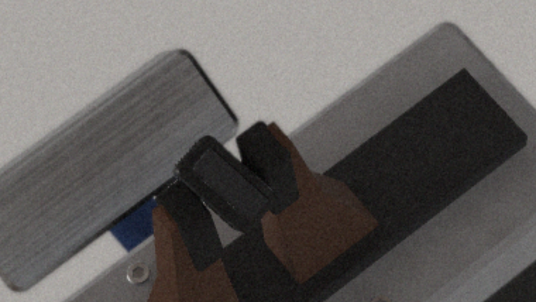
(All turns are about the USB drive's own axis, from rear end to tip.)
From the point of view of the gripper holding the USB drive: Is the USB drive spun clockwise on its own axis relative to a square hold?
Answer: yes

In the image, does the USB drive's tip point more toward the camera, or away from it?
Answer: toward

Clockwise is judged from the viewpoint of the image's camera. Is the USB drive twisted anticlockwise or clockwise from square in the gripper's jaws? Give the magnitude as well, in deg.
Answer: anticlockwise, 11.7°
